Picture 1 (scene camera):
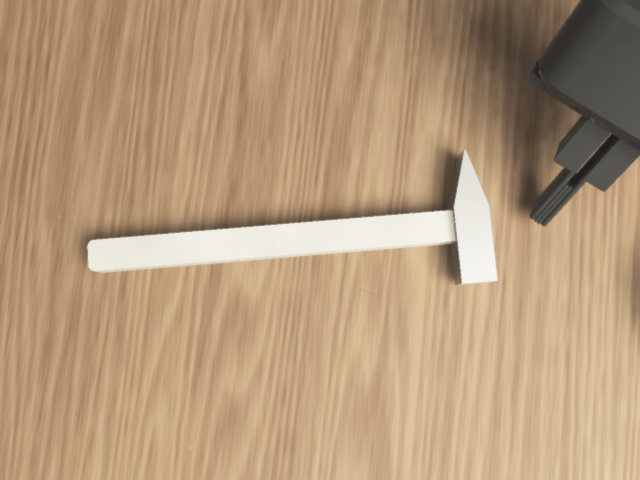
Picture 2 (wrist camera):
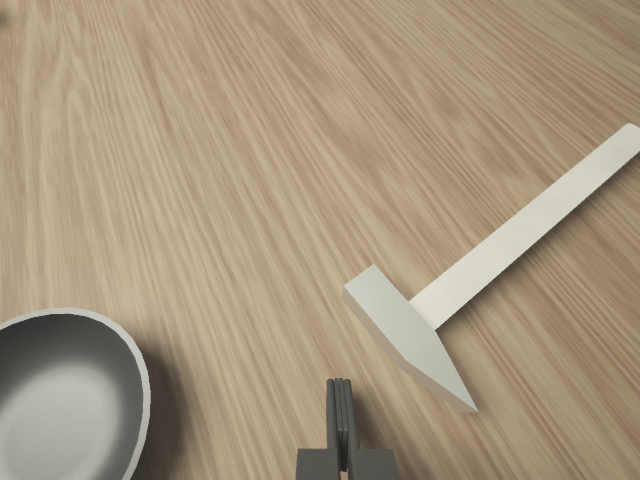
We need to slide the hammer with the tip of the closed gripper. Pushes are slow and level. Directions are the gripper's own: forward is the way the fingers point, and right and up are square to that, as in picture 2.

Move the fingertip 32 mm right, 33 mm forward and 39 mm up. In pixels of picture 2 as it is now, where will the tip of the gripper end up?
(394, 295)

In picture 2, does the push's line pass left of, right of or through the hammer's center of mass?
Left of it

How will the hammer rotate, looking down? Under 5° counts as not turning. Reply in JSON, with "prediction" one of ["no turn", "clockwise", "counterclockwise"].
{"prediction": "clockwise"}

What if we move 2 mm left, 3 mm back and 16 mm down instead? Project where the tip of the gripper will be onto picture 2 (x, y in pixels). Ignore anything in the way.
(333, 429)

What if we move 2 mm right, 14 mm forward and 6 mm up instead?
(339, 366)

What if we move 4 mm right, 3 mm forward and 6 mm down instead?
(345, 402)
